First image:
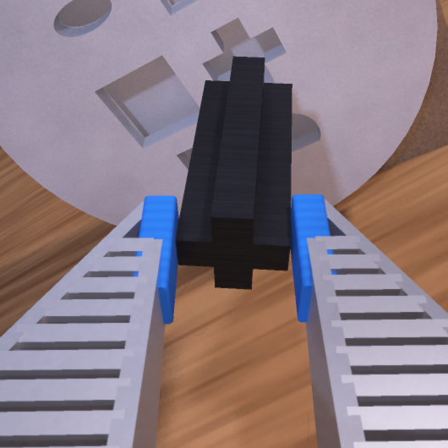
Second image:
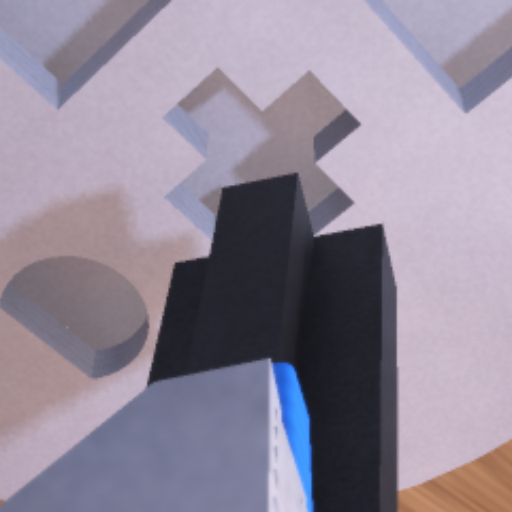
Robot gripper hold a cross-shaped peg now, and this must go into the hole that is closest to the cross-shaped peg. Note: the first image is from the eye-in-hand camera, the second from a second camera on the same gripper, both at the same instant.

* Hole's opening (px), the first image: [244, 58]
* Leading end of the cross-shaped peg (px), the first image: [248, 94]
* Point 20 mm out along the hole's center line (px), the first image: [245, 94]
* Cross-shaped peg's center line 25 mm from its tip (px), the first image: [242, 156]
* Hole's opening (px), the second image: [260, 161]
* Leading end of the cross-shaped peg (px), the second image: [286, 276]
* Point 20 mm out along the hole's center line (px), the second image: [260, 253]
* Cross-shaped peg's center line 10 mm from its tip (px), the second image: [280, 325]
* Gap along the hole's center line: 24 mm
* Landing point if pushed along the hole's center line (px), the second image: [283, 161]
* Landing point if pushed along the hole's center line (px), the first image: [246, 50]
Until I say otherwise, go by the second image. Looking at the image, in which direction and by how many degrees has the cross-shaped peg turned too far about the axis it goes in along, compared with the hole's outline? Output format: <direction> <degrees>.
clockwise 29
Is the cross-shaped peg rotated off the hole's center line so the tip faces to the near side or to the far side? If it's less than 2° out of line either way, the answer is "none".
Far side
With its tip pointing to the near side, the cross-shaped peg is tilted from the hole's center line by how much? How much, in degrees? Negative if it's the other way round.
-4
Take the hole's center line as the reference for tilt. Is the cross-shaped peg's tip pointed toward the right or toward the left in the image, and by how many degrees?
Toward the right, 4°
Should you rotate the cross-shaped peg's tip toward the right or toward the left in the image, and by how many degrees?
Toward the left, 4°
